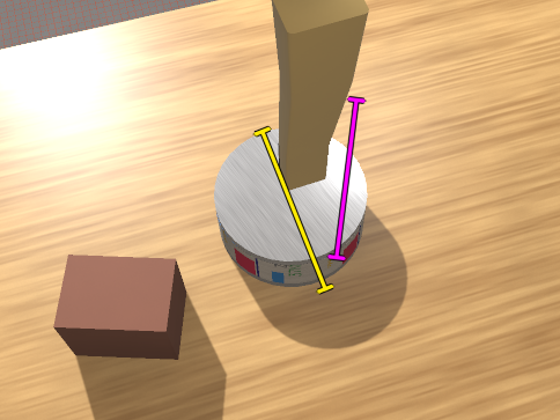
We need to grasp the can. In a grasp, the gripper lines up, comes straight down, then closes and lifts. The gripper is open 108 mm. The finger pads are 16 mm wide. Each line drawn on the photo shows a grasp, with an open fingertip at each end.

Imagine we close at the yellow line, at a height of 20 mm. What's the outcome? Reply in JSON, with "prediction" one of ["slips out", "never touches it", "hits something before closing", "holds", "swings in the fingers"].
{"prediction": "holds"}
